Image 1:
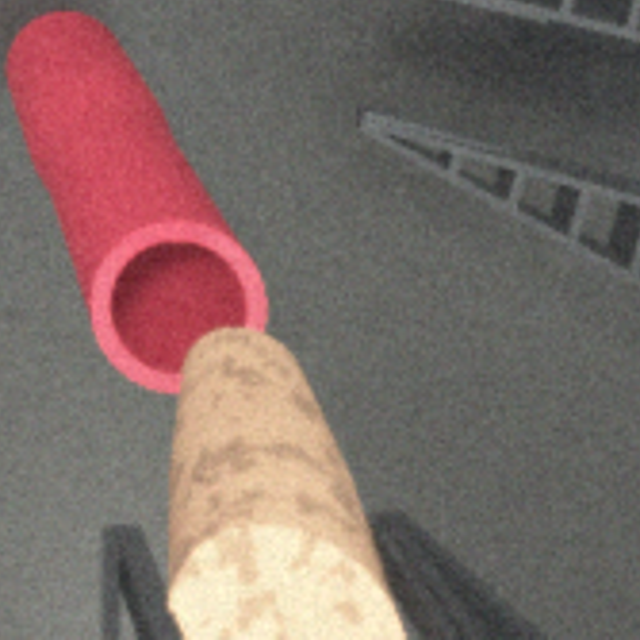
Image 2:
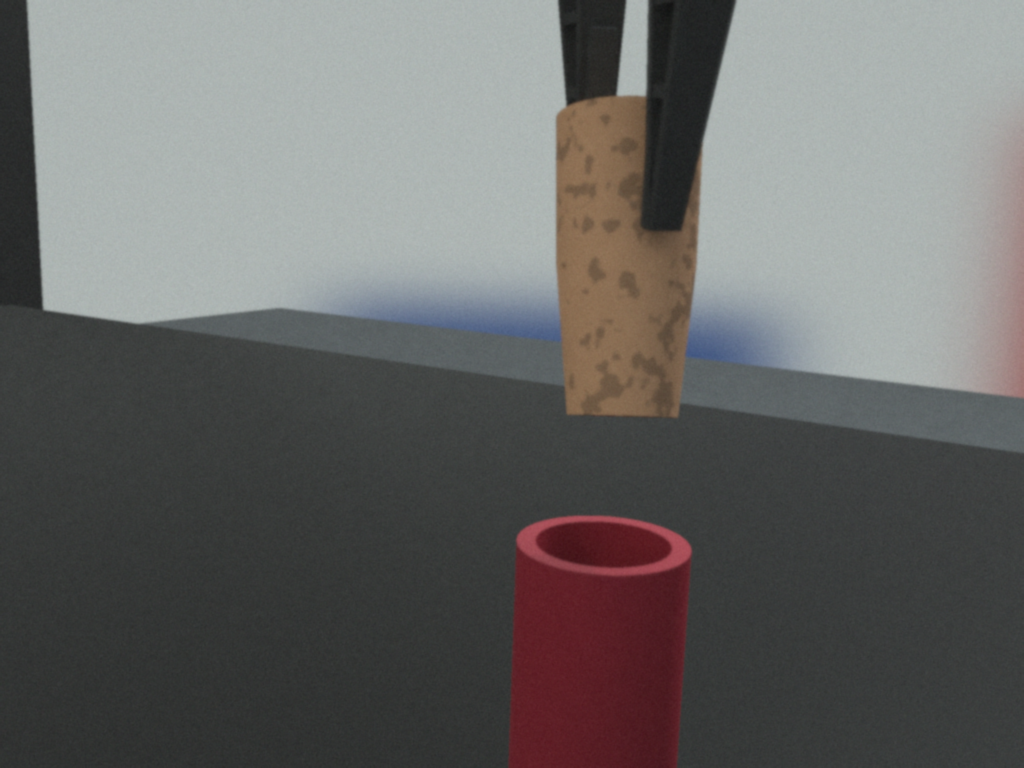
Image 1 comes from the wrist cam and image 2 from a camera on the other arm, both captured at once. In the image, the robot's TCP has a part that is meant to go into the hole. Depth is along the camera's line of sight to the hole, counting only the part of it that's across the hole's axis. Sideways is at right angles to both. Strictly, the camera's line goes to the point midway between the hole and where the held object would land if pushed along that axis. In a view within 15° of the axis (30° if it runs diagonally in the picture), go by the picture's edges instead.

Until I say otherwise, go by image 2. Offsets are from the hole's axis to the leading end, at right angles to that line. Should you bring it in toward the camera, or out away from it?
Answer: Out away from it
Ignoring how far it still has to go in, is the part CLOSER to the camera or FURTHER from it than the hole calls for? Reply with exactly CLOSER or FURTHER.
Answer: CLOSER
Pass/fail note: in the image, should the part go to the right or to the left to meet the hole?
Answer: To the left
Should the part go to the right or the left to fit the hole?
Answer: It should go to the left.
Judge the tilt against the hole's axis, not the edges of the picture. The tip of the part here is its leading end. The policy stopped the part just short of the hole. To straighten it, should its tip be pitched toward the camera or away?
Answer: Its tip should be pitched away from the camera.
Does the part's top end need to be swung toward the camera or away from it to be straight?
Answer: The top end needs to be swung toward the camera.
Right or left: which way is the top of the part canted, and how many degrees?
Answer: Left, 1.6 degrees
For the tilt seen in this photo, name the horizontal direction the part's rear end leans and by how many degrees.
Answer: Left, 1.6°
